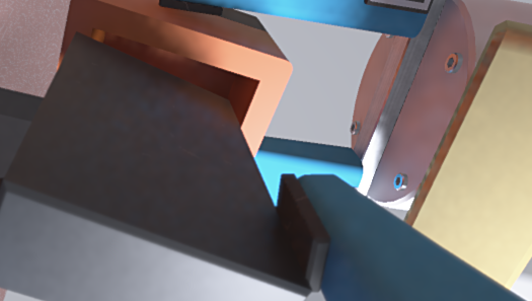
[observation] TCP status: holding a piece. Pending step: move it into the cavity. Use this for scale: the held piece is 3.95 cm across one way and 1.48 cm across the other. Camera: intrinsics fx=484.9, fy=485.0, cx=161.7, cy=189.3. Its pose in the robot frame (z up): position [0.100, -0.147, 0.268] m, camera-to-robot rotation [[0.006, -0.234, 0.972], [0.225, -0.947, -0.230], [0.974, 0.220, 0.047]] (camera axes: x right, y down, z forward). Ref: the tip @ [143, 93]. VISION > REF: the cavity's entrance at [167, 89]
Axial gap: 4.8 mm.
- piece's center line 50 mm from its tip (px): [144, 204]
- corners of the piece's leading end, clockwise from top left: [78, 34], [224, 100], [199, 145], [59, 86]
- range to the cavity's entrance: 12.5 cm
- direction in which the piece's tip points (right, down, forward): [-0.04, -0.51, 0.86]
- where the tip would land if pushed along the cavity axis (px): [144, 87]
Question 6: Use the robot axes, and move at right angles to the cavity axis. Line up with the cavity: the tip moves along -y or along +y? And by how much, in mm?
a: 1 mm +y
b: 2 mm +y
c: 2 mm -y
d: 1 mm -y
a
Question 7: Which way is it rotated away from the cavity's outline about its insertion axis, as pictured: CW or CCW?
CW
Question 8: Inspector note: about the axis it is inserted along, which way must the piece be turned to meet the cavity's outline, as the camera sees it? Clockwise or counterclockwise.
counterclockwise
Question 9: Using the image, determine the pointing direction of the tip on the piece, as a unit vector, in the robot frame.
[0.95, 0.28, -0.11]
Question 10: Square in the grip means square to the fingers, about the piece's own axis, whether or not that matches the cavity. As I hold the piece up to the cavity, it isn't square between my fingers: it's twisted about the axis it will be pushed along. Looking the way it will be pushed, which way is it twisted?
Clockwise
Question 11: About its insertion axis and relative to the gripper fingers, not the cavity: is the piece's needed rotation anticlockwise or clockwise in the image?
anticlockwise
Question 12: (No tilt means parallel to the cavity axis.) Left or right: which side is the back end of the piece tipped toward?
Right
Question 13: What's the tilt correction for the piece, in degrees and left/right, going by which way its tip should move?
5° right
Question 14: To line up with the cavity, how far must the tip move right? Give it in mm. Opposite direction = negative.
6
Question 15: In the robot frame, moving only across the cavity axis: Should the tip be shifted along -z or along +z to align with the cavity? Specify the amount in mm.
+z, 6 mm
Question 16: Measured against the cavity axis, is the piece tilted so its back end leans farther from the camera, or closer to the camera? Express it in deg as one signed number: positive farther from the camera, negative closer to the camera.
1
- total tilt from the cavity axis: 5°
